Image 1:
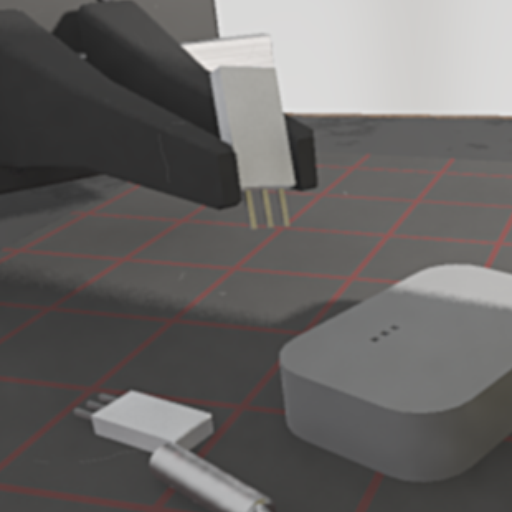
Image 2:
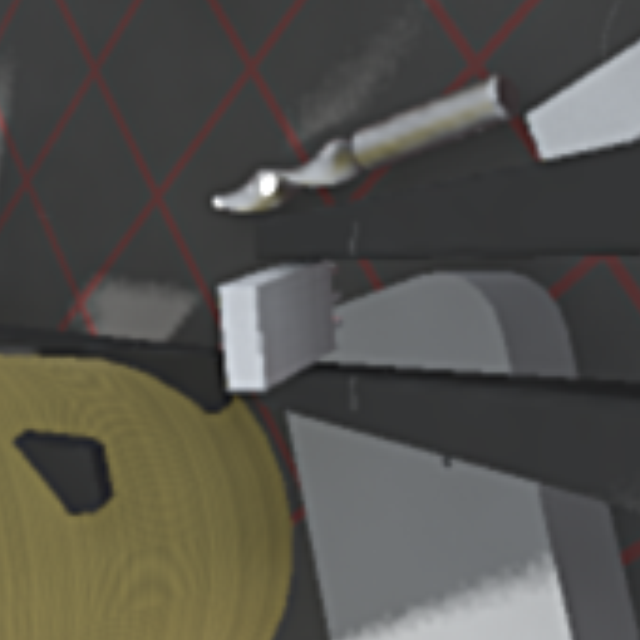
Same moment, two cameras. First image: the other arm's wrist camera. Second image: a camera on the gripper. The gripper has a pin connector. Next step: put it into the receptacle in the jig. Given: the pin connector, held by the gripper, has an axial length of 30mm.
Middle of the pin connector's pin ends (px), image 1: (270, 227)
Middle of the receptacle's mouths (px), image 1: (385, 333)
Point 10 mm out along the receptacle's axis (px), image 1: (382, 291)
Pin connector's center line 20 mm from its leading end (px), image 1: (252, 123)
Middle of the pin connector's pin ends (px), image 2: (337, 295)
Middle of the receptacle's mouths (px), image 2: (440, 439)
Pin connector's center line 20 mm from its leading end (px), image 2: (277, 322)
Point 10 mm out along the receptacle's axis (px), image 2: (395, 445)
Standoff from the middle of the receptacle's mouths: 27.8 mm
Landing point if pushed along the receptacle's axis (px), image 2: (471, 292)
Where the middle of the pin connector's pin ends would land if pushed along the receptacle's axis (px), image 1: (284, 354)
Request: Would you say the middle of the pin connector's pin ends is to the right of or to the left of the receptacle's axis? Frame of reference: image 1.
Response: Left
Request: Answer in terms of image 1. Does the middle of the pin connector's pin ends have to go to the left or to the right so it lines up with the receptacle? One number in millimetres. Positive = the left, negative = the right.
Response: -21.7
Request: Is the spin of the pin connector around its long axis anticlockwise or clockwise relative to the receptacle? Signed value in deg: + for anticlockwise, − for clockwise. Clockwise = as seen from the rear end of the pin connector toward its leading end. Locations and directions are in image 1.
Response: -15.7
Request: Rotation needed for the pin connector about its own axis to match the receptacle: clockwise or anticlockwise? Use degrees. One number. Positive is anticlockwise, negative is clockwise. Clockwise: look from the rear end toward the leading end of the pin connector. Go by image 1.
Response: 15.7
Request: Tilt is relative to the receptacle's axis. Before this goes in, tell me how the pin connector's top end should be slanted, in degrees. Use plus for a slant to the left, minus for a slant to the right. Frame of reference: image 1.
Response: -4.6°
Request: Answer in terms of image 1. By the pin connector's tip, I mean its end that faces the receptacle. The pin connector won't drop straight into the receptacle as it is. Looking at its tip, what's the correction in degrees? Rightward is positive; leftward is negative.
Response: -4.6°
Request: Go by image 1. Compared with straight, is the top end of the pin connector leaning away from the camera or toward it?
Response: Away
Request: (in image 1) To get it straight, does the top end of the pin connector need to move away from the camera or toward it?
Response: Toward
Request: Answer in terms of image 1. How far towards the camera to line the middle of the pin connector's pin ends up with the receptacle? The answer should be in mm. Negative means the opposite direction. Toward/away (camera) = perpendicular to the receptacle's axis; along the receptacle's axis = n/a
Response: -6.4
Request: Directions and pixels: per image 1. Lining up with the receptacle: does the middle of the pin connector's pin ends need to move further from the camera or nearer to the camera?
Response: Further
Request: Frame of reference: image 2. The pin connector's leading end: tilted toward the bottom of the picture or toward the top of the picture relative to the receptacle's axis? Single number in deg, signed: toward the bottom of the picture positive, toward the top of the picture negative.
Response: -10.6
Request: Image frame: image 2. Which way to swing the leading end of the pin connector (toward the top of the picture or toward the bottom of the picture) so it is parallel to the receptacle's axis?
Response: Down
